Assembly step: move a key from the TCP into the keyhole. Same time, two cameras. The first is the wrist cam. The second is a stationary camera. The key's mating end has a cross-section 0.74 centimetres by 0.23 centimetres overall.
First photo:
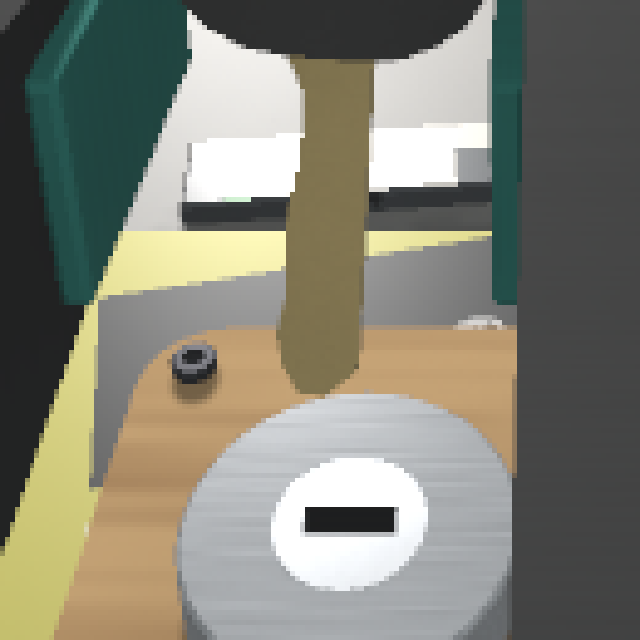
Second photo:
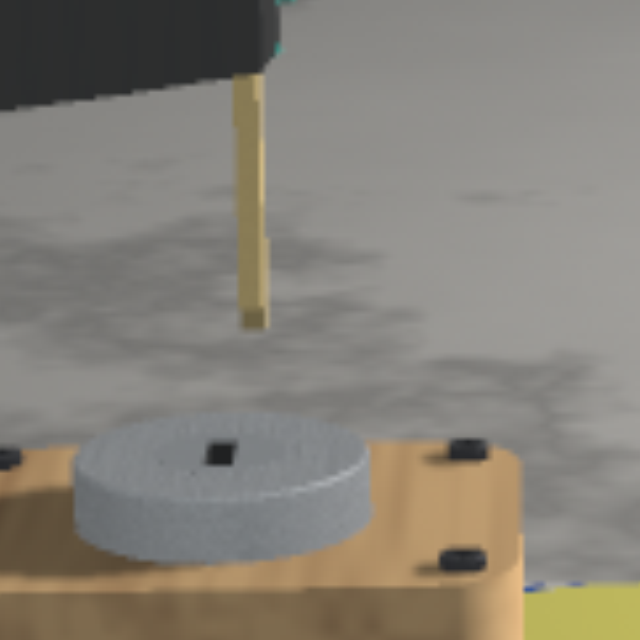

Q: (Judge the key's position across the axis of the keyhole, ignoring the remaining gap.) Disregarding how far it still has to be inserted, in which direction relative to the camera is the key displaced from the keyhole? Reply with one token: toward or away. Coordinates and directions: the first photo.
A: away
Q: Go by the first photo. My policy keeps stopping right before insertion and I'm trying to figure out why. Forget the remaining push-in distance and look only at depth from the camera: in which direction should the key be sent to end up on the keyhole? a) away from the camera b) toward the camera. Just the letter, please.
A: b
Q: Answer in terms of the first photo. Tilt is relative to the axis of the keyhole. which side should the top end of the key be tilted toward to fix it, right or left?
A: left
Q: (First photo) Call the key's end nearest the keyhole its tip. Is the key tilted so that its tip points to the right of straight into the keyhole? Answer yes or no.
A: no
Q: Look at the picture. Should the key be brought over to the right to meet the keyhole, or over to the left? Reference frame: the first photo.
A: right
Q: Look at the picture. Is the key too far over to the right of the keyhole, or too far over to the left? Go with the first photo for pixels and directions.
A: left
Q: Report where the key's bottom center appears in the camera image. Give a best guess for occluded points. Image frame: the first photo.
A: (314, 384)
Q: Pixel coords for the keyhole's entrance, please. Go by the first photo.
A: (350, 521)
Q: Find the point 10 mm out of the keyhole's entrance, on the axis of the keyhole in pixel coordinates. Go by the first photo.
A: (343, 437)
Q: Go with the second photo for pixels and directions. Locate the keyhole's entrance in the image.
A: (220, 452)
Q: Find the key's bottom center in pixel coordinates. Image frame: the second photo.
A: (254, 326)
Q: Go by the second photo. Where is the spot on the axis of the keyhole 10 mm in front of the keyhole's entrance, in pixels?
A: (215, 354)
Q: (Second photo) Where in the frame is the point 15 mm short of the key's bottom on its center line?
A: (250, 178)
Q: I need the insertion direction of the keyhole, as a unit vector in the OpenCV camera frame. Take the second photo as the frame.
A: [0.01, 0.91, 0.41]
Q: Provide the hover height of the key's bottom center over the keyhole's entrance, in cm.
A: 1.20
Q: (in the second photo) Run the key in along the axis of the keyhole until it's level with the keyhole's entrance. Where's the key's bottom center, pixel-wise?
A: (260, 444)
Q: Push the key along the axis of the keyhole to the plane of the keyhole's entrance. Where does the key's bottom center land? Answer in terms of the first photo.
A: (323, 485)
